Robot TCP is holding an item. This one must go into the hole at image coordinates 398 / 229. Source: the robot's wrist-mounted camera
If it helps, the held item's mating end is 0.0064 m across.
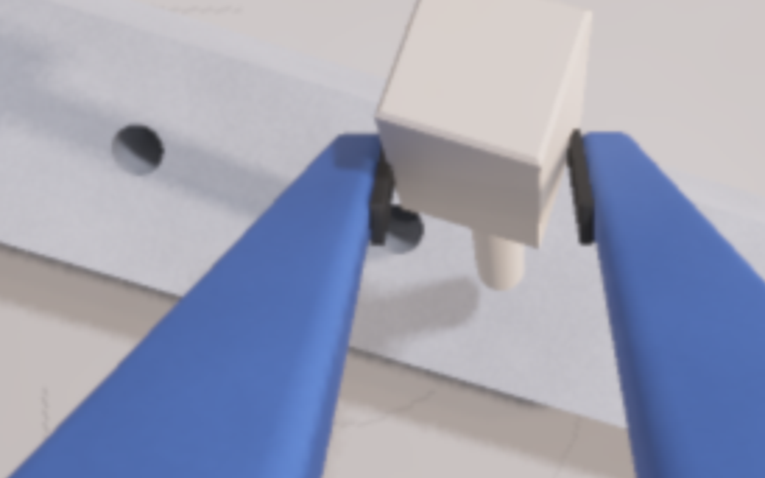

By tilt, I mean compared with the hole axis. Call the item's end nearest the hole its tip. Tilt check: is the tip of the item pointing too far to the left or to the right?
right
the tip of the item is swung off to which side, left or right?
right
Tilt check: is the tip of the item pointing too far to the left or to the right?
right
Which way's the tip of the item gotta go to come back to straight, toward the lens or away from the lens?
Toward
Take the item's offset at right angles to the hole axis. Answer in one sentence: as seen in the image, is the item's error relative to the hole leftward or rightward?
Its error is rightward.
